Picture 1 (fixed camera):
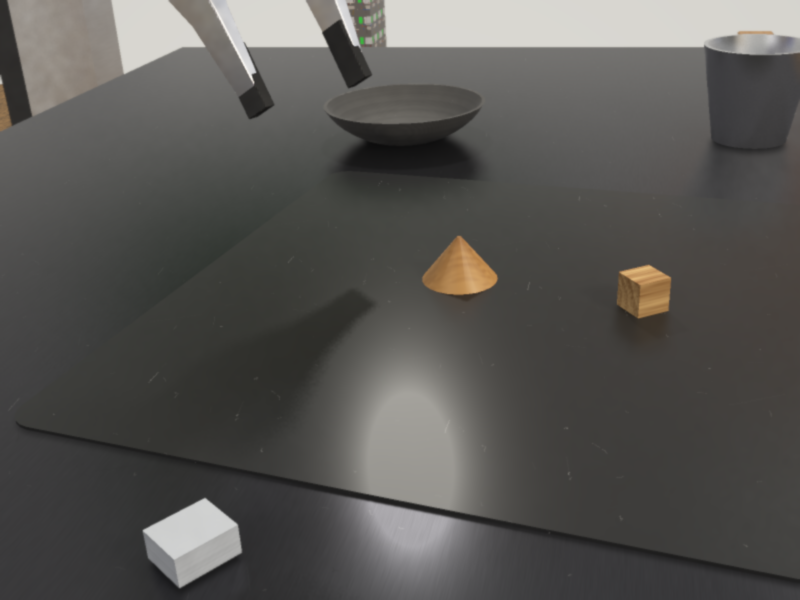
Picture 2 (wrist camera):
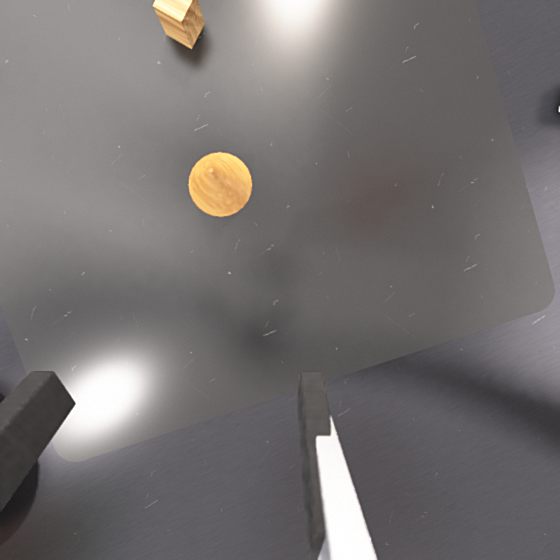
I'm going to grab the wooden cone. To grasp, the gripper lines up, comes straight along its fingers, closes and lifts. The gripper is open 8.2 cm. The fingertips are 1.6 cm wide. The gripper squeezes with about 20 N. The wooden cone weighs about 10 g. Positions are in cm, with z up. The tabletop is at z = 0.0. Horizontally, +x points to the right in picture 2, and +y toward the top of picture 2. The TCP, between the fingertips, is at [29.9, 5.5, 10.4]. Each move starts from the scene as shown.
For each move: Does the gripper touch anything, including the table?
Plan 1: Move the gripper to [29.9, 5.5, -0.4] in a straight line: Yes.
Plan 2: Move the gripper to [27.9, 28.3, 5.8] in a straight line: No.
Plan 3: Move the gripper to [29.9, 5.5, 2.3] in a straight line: No.
